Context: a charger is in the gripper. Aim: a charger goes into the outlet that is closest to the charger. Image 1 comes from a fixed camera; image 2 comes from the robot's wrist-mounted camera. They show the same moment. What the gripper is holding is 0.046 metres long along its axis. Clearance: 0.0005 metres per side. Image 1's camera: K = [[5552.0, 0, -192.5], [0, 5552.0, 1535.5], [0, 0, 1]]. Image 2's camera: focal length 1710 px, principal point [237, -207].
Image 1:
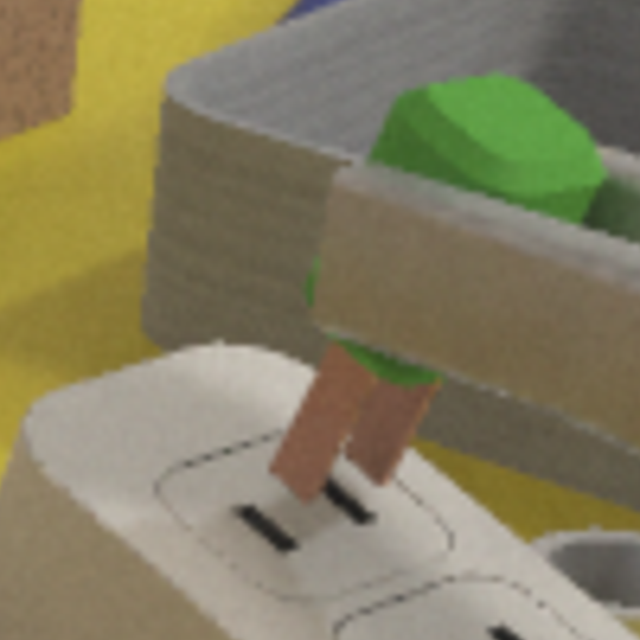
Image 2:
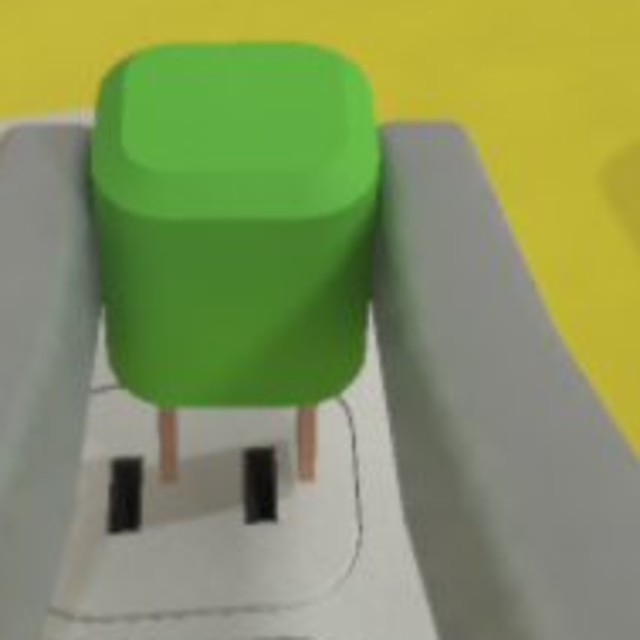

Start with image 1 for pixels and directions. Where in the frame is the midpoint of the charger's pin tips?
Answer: [327, 479]
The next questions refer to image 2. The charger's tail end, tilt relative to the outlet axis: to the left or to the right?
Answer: Right
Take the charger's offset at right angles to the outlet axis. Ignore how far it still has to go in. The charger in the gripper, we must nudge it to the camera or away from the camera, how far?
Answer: To the camera, 1 mm.
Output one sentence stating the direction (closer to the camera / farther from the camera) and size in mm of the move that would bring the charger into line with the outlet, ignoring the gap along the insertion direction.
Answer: Move it 1 mm closer to the camera.
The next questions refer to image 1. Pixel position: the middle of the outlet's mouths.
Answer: [305, 514]
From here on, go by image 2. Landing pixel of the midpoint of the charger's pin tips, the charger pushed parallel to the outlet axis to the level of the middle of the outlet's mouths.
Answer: [240, 467]
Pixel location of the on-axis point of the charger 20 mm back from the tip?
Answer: [236, 317]
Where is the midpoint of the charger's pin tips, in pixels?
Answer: [237, 454]
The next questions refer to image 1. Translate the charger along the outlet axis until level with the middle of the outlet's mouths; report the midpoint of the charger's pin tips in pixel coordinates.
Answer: [321, 495]
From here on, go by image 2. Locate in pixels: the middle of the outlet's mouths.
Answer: [192, 489]
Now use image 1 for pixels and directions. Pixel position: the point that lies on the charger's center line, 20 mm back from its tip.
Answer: [404, 327]
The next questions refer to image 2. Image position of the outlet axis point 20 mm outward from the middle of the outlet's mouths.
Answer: [163, 351]
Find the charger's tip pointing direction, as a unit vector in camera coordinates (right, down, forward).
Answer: [0.01, 0.82, 0.58]
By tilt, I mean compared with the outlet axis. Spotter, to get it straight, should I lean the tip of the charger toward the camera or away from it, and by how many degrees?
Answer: Toward the camera, 2.7°
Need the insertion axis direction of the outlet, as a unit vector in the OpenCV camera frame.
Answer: [0.11, 0.83, 0.55]
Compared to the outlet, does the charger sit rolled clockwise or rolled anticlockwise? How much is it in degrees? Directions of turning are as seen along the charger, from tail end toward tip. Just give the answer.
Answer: 0.0°
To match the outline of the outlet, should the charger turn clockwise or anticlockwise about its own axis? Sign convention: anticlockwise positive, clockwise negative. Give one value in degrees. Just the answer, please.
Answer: 0.0
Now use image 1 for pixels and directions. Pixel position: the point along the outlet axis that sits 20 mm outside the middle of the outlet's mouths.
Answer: [366, 363]
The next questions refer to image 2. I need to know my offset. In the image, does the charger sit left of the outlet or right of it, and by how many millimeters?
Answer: Right of it, 5 mm
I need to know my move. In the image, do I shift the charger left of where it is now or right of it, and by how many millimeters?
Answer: Left of it, 5 mm
